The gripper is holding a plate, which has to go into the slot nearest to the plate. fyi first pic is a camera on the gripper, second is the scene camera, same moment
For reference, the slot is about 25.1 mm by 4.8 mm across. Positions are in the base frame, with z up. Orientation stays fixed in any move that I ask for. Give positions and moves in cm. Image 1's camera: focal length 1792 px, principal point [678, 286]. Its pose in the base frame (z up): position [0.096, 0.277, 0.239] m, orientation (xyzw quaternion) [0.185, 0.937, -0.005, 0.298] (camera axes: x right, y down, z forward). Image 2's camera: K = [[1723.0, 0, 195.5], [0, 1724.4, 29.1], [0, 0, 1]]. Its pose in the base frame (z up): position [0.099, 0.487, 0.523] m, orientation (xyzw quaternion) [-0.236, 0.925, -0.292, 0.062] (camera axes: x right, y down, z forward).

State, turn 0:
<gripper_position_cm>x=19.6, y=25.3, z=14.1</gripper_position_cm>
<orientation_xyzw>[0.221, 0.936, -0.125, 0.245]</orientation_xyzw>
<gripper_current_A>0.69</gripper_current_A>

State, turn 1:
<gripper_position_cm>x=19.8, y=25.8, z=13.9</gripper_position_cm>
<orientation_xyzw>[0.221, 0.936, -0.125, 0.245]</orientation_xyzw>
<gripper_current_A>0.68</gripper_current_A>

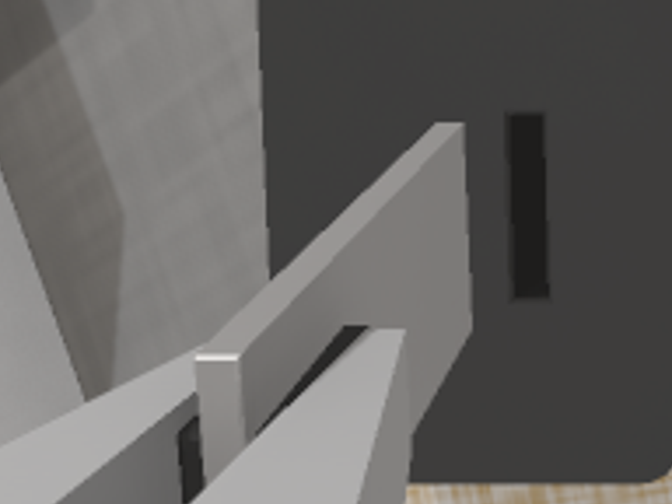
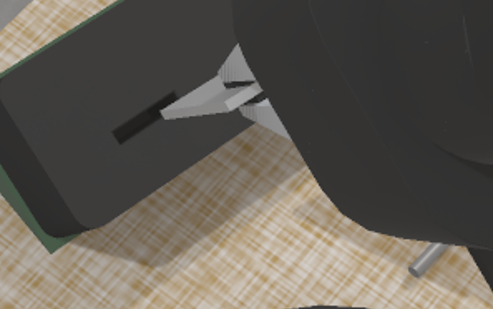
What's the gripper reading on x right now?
19.8 cm
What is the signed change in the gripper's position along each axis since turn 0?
x=0.2, y=0.5, z=-0.2
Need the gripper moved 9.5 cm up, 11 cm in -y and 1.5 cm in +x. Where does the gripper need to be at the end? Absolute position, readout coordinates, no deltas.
x=21.3, y=14.8, z=23.4
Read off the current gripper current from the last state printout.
0.68 A
